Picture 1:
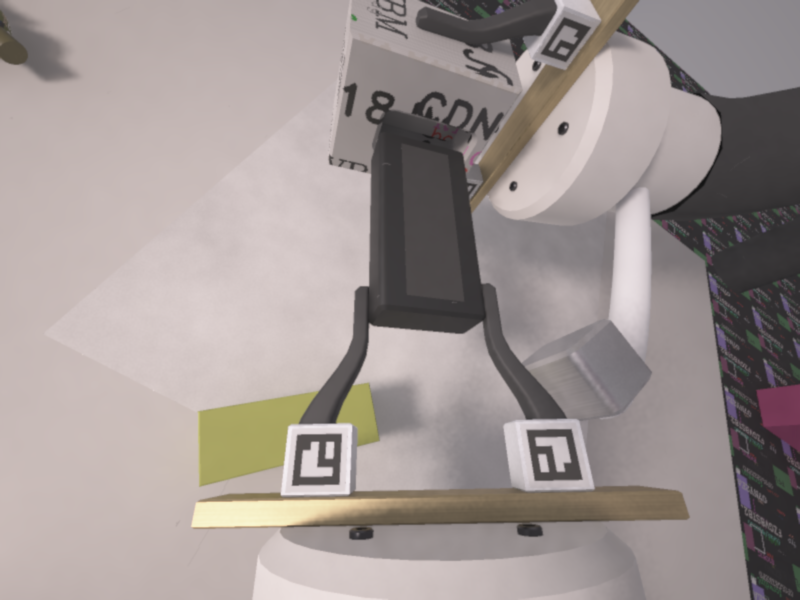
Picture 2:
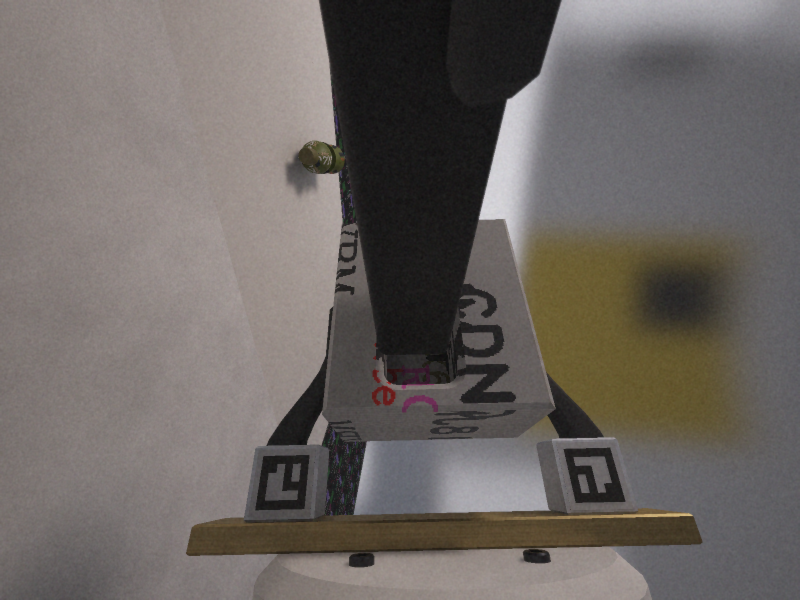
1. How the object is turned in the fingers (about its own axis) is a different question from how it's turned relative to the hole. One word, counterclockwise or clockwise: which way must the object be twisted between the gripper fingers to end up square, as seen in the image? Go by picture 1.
counterclockwise
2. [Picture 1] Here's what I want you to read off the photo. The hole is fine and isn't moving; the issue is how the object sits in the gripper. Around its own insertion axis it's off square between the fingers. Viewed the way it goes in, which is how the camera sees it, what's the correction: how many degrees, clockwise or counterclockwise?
19 degrees counterclockwise
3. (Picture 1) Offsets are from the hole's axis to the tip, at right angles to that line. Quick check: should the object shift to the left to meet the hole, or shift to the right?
It should shift to the right.
